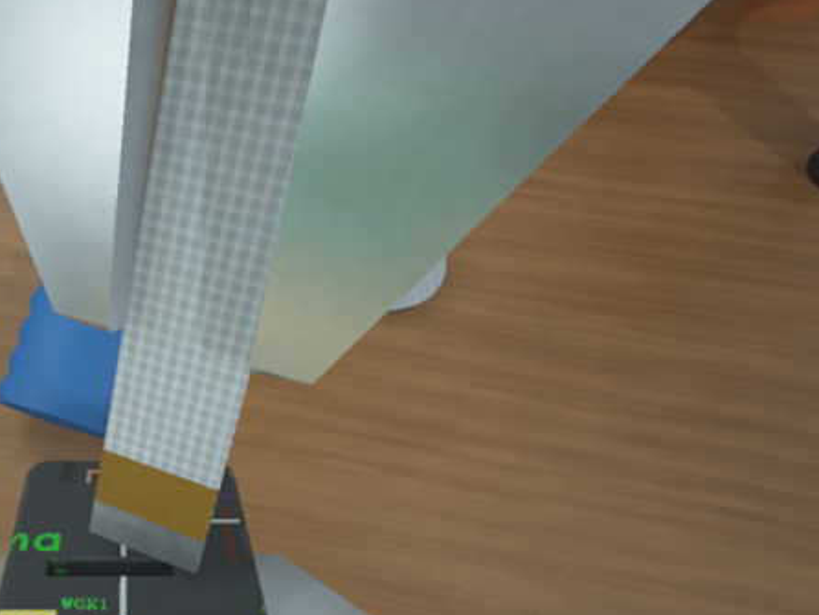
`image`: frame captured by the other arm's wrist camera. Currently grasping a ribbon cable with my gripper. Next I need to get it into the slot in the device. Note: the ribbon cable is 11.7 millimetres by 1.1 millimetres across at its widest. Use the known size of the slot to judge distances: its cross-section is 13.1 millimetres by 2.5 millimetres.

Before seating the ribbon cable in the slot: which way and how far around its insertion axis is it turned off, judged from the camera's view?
clockwise 23°
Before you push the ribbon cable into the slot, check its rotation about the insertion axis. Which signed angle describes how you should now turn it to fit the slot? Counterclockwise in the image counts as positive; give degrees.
+23°
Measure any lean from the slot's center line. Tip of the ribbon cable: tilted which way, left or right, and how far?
9° to the left
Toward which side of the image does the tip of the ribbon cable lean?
Left
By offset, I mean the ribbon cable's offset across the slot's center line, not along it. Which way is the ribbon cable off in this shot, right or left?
It's off to the right.
